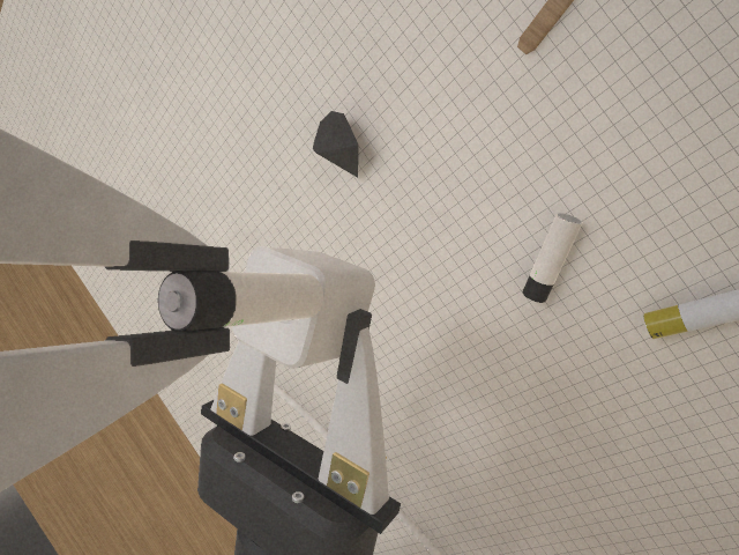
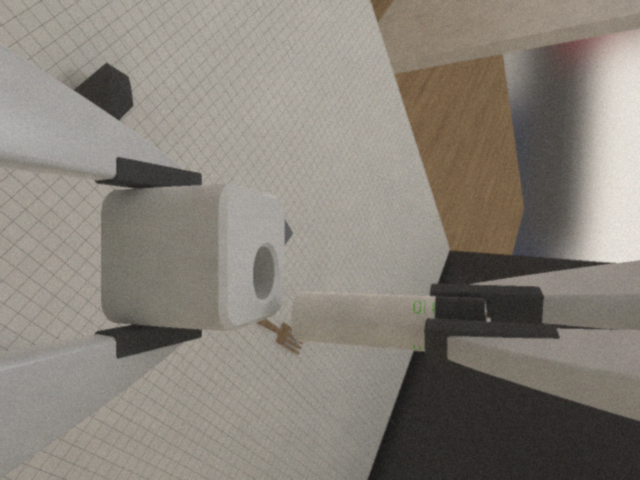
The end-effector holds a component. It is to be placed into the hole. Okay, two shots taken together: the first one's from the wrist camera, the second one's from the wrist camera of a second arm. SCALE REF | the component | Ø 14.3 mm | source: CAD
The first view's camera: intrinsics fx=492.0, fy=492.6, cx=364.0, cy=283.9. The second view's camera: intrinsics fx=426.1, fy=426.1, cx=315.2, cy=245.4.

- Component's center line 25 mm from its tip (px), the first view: (251, 298)
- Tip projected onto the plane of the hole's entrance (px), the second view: (275, 314)
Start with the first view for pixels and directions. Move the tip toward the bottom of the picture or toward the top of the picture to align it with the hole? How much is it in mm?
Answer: 0.7 mm down
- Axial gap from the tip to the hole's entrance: 7.7 mm
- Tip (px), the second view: (299, 316)
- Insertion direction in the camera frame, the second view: [-0.95, 0.00, 0.32]
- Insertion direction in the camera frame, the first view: [0.50, 0.00, 0.87]
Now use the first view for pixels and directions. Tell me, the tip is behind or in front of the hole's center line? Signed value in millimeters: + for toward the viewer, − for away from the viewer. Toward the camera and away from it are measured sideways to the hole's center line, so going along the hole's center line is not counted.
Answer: +13.9
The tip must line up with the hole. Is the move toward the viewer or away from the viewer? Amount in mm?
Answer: 13.9 mm away
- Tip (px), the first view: (305, 296)
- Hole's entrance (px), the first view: (286, 299)
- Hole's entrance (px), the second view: (266, 273)
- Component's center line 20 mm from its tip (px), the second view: (367, 320)
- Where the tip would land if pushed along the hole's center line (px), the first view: (319, 295)
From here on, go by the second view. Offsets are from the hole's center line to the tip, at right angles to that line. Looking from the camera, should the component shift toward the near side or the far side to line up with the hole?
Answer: Near side
